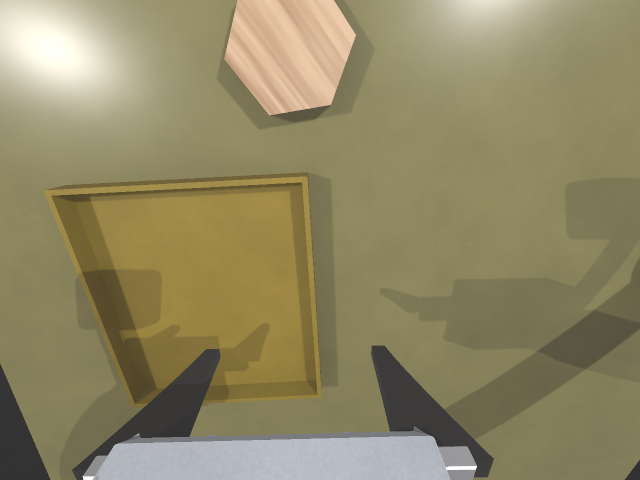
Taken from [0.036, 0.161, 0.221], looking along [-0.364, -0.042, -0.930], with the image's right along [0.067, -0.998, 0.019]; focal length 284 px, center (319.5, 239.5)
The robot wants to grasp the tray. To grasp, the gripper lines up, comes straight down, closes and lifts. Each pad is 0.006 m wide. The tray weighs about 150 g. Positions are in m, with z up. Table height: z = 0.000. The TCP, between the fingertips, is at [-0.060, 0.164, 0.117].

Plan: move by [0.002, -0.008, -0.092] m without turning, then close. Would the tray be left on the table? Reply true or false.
true
